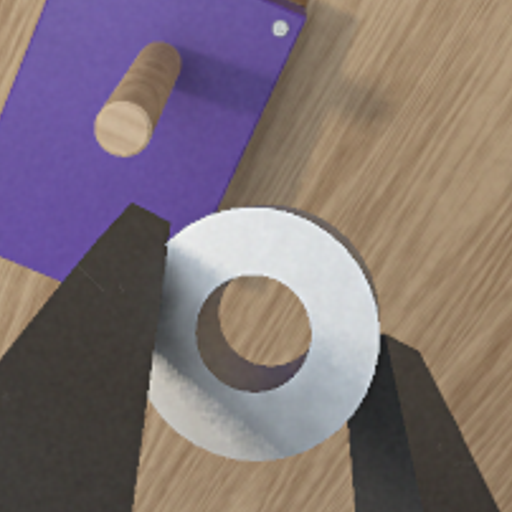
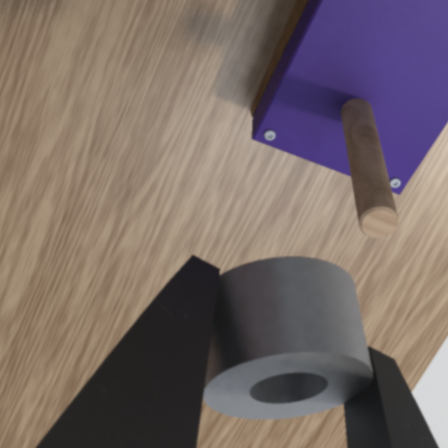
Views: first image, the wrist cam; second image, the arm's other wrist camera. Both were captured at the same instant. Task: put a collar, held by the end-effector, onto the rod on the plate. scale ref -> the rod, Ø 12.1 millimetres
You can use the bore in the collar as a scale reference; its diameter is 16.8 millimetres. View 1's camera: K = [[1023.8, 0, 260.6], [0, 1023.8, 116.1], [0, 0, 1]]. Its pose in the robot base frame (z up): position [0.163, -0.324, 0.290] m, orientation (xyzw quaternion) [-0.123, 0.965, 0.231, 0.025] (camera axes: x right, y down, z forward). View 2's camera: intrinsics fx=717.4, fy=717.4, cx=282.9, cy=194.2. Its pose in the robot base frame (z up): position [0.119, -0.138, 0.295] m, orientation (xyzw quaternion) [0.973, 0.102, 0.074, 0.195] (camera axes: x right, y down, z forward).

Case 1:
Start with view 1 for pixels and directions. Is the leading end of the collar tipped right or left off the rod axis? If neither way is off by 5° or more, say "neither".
Right
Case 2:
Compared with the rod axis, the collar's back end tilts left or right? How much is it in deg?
10° left
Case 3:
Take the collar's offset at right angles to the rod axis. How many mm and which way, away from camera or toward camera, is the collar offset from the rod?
10 mm away from the camera.
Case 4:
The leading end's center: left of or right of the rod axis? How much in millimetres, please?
34 mm right
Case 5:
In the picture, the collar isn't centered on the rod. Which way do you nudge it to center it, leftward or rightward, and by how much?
Leftward, 34 mm
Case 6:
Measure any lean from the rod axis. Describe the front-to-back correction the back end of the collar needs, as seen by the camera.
Leaning away from the camera
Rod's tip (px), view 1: (122, 130)
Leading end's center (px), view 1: (269, 314)
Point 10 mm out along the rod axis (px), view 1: (115, 143)
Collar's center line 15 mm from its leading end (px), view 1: (258, 326)
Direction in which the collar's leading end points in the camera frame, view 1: [0.12, 0.07, 0.99]
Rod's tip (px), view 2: (379, 224)
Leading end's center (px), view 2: (277, 297)
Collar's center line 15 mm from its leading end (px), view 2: (284, 358)
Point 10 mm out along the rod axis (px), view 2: (383, 245)
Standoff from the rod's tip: 50 mm
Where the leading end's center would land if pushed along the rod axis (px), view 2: (276, 176)
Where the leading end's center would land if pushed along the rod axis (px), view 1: (270, 210)
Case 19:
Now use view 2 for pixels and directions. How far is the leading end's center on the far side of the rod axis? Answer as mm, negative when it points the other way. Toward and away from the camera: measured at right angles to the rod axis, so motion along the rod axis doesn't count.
-21
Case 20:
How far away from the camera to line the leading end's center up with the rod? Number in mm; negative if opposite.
21
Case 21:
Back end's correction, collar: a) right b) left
b
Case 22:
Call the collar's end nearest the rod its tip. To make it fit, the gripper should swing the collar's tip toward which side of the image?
Right
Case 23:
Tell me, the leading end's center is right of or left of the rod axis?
Left
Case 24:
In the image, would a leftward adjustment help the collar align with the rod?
No
